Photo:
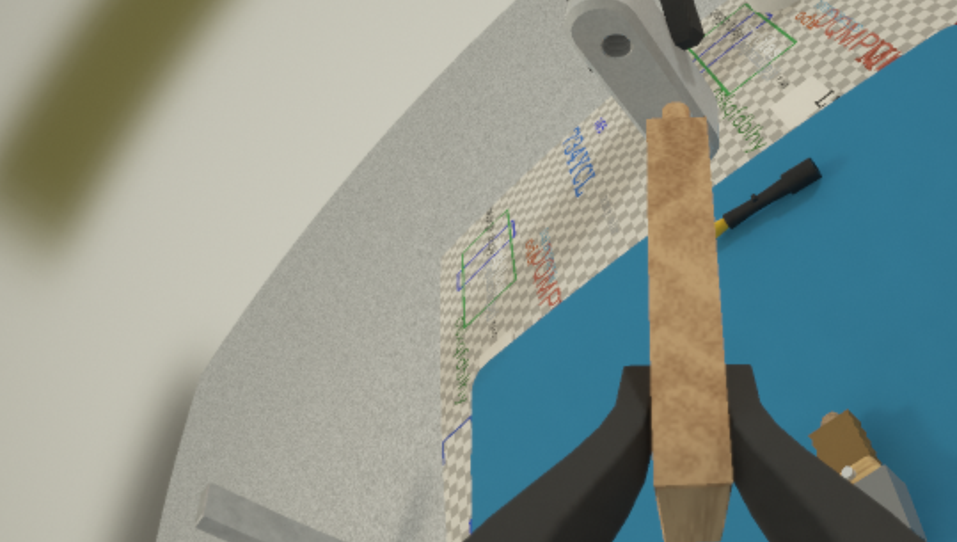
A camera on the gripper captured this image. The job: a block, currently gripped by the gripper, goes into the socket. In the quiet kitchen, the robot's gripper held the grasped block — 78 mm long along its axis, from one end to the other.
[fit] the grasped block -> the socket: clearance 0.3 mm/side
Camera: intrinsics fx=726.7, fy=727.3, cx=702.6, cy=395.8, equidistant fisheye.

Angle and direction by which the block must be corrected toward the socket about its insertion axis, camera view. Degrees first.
26° counterclockwise
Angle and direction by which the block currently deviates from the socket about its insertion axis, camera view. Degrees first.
26° clockwise
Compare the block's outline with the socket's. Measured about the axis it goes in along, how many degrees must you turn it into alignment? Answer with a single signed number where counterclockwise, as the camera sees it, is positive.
+26 degrees
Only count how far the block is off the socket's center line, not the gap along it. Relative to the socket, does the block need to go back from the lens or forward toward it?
Forward toward the lens, 8 mm.
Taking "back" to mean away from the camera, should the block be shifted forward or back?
forward
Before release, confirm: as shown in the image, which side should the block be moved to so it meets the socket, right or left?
Left
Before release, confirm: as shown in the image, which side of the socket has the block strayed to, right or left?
Right
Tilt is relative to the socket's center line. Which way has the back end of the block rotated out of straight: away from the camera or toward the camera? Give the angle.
Away from the camera, 4°
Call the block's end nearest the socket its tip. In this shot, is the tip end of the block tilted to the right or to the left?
It's tilted to the left.
